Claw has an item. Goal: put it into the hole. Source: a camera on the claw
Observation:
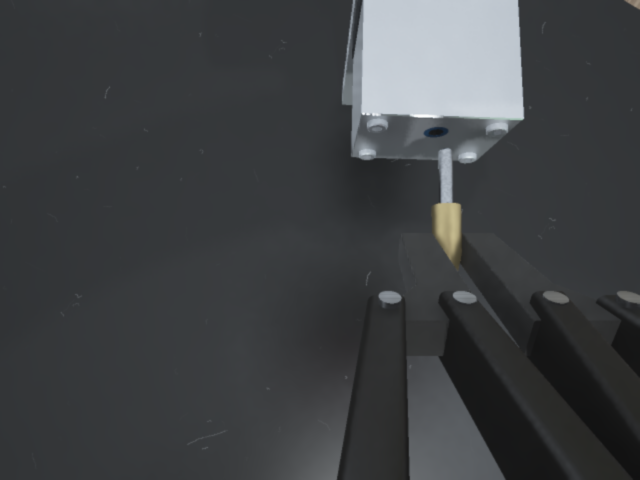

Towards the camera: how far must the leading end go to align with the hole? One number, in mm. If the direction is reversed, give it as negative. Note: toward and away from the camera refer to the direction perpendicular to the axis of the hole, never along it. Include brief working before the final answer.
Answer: Leading end at (445, 149), hole at (436, 132)
Gap along the axis ≈ 7.6 mm
Pushed straight in, it lands at (444, 126)
Its miss has a component of 4.6 px nearer to the camera
Scale that way ≈ 1.36 px/mm
Offset = 4.6 / 1.36 = 3.4 mm
So: -3.4
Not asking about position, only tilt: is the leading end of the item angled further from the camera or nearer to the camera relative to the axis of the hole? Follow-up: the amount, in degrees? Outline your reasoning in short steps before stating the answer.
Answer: If it were straight, the item would be seen about 68° from end-on
It's seen about 68° from end-on
Its tail end leans 68 - 68 = 0°
So: 0 degrees
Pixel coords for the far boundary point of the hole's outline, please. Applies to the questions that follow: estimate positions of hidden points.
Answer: (436, 135)
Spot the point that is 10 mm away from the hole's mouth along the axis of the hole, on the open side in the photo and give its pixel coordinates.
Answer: (436, 161)
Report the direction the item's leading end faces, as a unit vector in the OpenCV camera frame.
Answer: [0.04, -0.99, 0.15]
